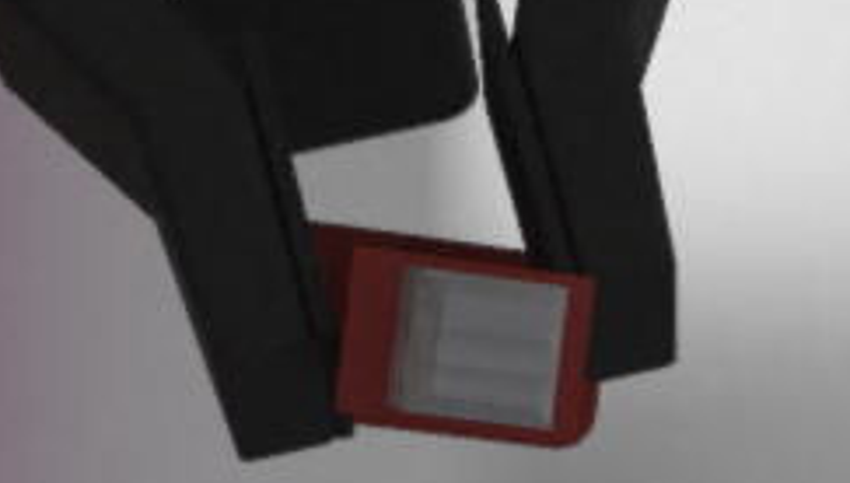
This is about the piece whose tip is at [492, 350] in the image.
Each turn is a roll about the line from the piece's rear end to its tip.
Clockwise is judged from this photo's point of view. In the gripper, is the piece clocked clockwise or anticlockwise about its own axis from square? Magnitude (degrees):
20.4 degrees clockwise
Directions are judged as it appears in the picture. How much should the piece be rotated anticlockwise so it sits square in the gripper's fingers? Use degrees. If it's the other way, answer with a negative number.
20.4
